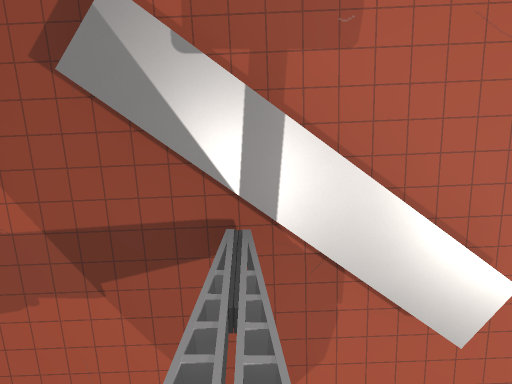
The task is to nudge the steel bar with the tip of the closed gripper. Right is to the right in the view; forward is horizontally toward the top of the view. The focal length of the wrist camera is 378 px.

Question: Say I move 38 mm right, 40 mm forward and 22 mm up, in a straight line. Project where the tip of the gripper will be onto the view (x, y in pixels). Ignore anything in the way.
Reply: (343, 155)

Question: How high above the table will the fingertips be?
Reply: 28 mm

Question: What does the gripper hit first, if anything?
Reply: The steel bar

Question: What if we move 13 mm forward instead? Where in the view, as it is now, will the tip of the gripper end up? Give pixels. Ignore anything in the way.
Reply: (238, 212)
